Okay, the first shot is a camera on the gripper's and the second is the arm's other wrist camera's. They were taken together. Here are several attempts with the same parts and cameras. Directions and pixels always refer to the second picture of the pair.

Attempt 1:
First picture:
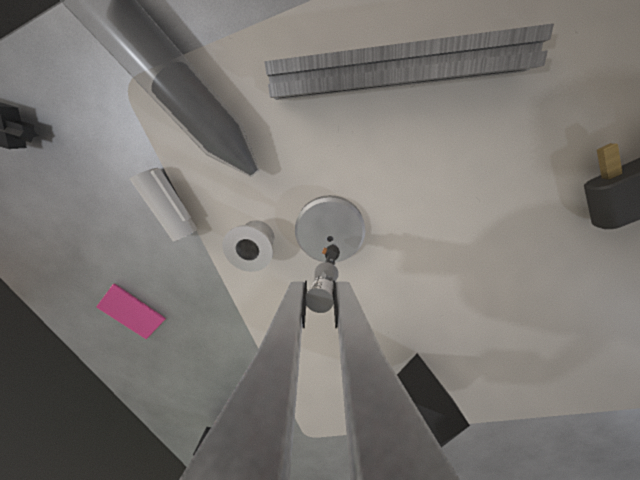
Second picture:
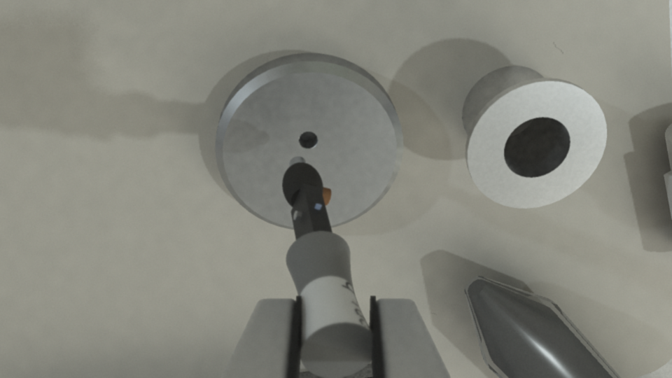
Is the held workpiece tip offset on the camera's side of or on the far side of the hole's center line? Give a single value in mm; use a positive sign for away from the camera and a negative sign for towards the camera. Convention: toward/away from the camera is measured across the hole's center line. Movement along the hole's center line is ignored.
0.2
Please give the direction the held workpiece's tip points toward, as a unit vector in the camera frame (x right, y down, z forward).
[-0.16, -0.53, 0.83]
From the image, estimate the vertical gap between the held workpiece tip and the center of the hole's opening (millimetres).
11.3

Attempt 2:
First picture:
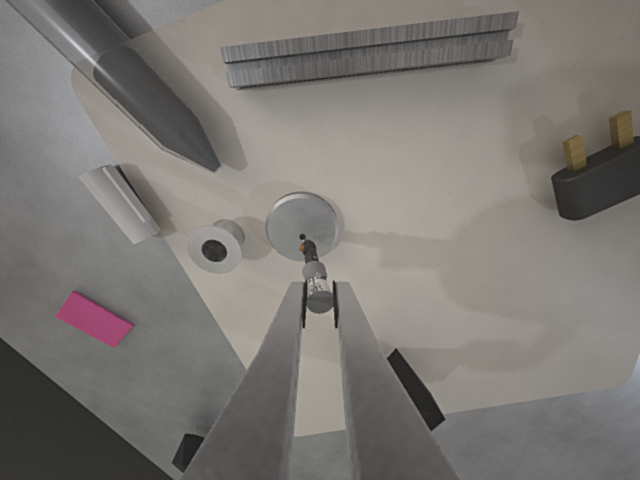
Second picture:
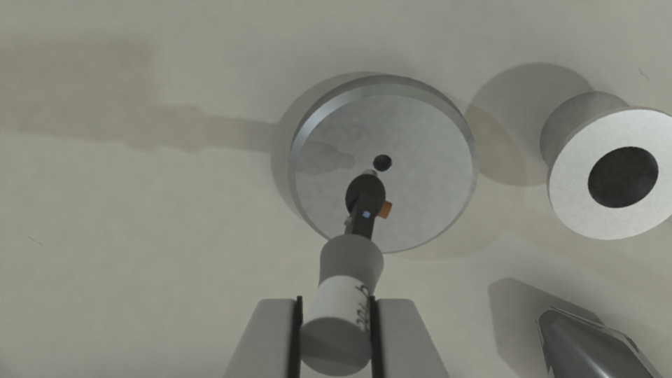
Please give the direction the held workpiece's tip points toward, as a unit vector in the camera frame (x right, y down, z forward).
[0.14, -0.47, 0.87]
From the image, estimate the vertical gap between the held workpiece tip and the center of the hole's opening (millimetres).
6.3
